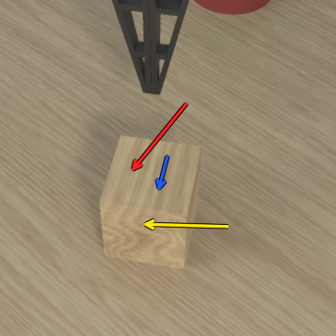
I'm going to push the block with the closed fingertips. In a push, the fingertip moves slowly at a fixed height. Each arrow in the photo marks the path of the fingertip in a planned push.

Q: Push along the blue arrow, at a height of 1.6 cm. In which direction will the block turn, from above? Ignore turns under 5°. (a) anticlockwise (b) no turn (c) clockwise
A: b
